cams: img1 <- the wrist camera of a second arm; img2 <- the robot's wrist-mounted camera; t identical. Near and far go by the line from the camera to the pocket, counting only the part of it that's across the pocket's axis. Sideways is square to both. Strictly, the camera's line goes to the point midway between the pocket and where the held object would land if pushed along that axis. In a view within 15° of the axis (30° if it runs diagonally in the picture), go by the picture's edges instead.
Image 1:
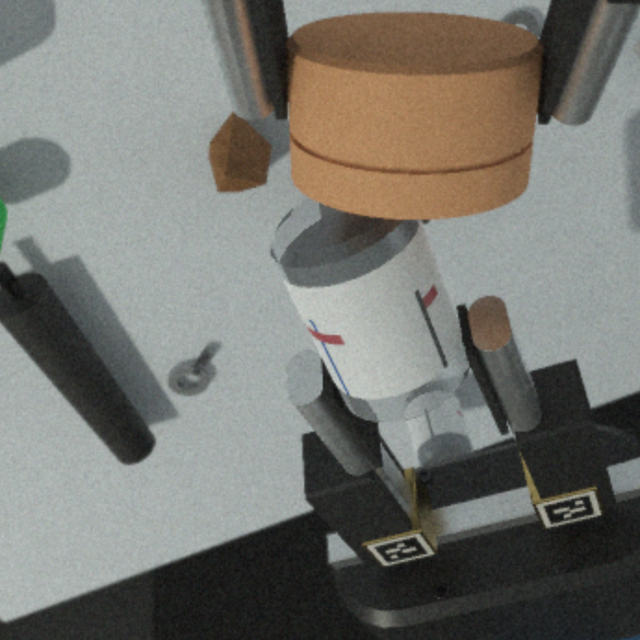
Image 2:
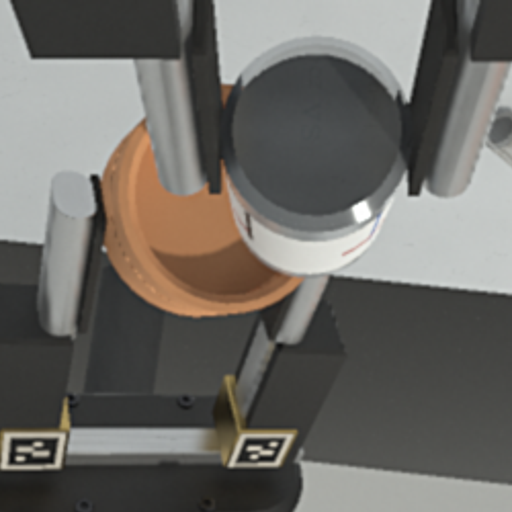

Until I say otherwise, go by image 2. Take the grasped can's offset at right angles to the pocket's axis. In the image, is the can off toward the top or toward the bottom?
Bottom
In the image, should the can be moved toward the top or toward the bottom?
Top
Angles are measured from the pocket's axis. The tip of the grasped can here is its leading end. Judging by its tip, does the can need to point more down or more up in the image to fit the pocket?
up
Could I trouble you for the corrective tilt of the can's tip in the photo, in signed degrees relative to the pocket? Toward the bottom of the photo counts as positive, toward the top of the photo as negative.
-13°
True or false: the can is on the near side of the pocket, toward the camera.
False
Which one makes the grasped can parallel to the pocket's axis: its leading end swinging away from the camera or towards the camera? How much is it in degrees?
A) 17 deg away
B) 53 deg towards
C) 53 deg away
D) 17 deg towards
D
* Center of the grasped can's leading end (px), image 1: (335, 212)
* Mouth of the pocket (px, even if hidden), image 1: (409, 173)
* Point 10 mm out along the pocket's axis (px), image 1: (407, 224)
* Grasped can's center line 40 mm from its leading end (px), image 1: (404, 370)
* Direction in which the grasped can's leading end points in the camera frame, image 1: [-0.35, -0.73, -0.58]
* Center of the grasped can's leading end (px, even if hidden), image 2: (308, 203)
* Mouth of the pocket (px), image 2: (228, 200)
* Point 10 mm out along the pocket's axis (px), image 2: (244, 192)
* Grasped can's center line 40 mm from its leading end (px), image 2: (316, 137)
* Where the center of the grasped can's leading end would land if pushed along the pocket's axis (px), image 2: (293, 209)
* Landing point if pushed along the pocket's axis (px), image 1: (335, 173)
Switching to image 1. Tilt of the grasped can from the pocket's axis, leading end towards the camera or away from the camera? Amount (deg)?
Towards, 5 deg
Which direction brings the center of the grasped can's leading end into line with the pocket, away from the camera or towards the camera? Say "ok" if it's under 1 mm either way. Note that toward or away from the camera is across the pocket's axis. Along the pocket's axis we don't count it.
ok
